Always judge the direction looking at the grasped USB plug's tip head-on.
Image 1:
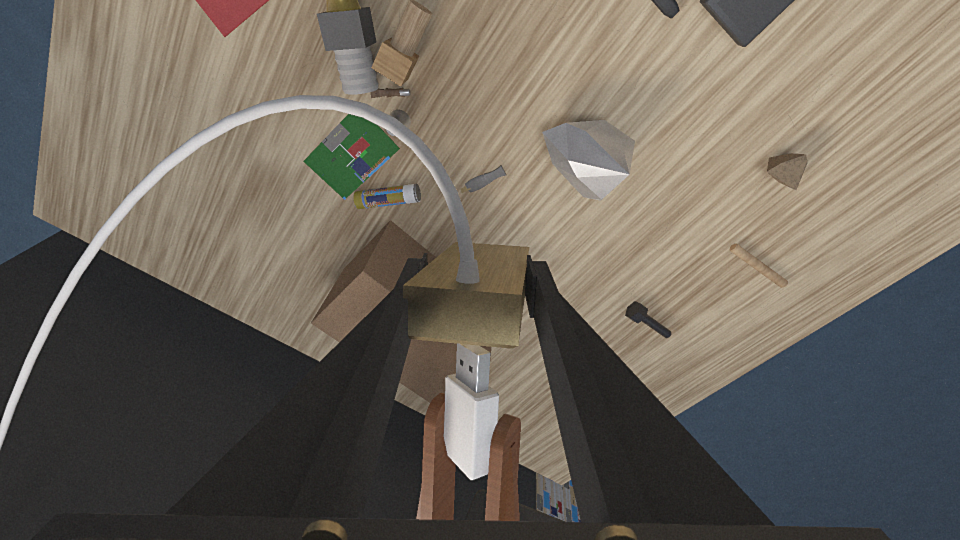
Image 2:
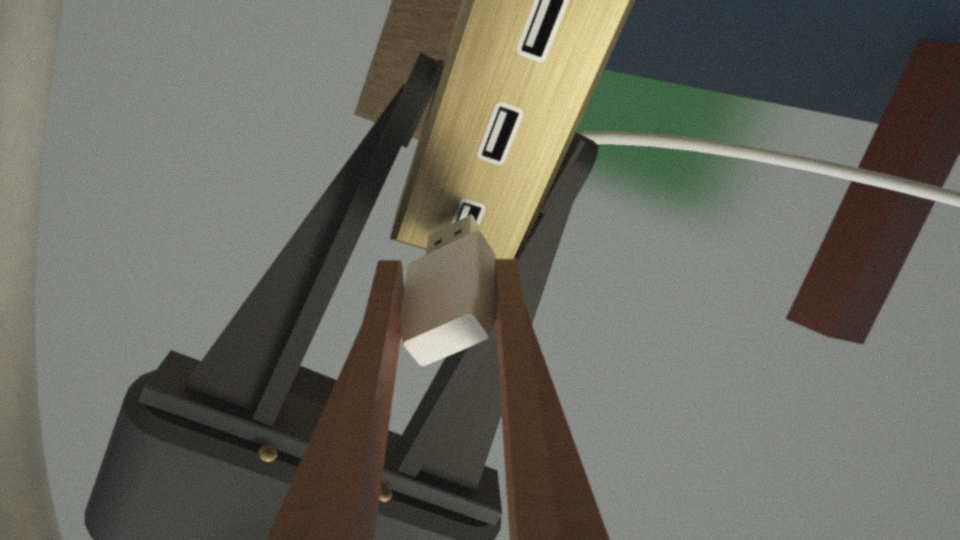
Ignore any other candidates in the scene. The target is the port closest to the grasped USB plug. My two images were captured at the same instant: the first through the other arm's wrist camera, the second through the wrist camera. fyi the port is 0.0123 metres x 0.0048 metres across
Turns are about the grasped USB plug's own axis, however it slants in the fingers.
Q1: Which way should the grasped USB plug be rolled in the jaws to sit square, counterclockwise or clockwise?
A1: counterclockwise
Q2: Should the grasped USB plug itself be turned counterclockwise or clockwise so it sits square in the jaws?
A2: counterclockwise
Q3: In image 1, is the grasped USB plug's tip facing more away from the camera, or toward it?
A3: toward
